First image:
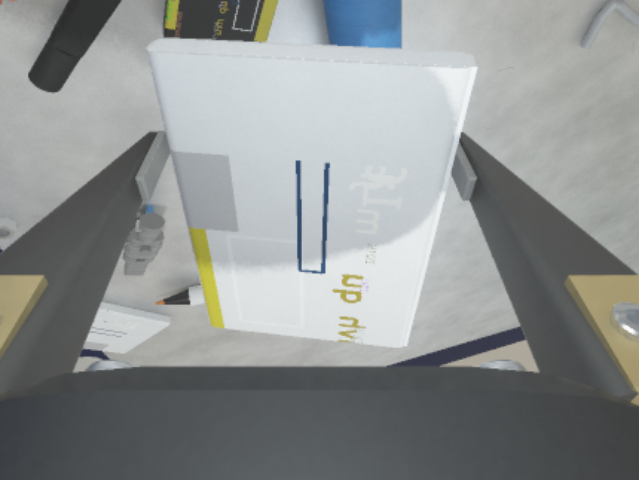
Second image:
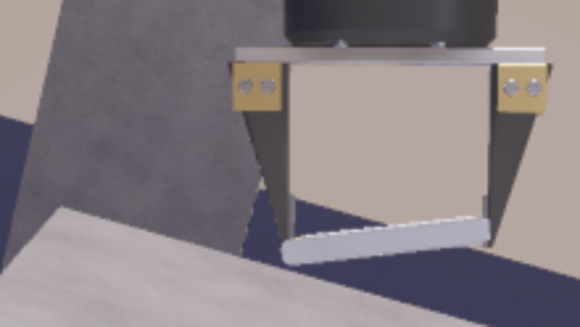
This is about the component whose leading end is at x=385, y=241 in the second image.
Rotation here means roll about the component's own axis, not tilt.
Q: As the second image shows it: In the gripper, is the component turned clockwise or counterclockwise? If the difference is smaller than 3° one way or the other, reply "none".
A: Counterclockwise
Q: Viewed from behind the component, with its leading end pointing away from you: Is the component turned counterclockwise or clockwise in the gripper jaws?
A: Clockwise
